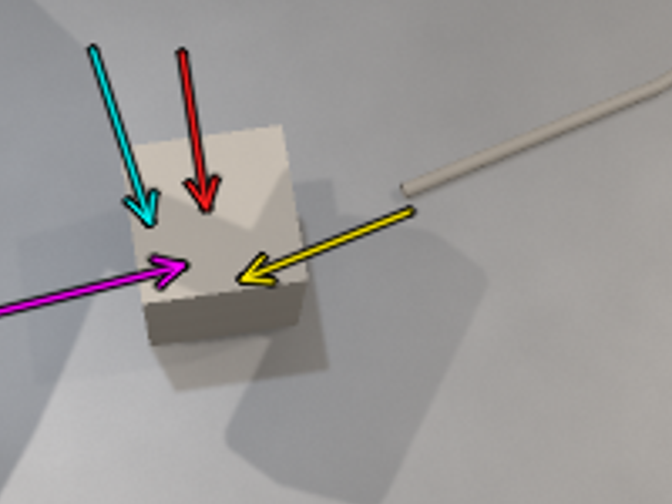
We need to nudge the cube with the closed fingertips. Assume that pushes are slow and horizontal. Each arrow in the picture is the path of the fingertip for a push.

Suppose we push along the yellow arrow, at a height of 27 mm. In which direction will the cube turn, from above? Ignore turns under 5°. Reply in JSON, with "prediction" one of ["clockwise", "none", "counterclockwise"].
{"prediction": "clockwise"}
